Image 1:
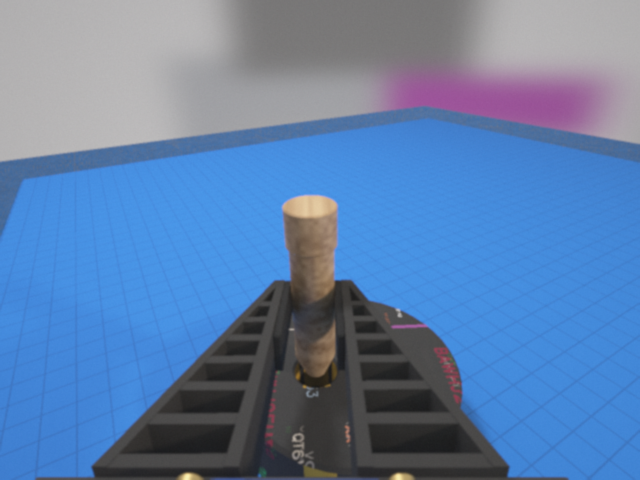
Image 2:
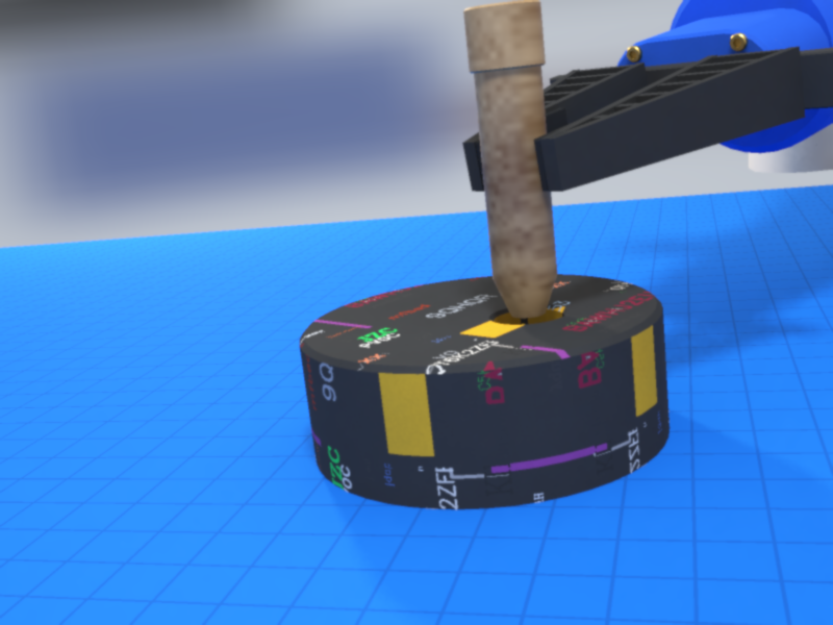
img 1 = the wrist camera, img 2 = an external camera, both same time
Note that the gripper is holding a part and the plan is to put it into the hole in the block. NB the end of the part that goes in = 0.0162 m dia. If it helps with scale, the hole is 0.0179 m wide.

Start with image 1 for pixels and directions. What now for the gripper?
It's lined up and straight, so push it straight in.
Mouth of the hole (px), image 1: (315, 369)
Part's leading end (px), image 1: (315, 369)
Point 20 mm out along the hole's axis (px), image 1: (314, 333)
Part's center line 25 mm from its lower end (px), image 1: (314, 323)
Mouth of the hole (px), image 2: (528, 314)
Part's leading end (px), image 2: (528, 313)
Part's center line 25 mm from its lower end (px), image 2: (519, 215)
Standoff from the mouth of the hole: 0.2 mm
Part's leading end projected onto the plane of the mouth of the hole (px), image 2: (528, 314)
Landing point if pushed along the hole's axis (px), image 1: (315, 369)

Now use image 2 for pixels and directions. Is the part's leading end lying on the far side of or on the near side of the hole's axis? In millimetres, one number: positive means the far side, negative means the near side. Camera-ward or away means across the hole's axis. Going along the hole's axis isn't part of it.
0.0
